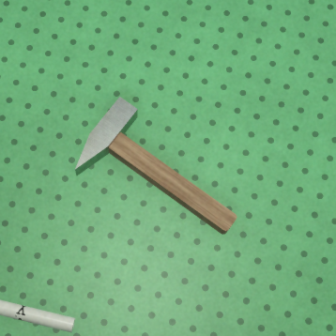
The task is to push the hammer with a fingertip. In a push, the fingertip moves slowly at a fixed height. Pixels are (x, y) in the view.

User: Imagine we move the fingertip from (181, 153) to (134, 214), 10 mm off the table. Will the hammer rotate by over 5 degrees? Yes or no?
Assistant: Yes
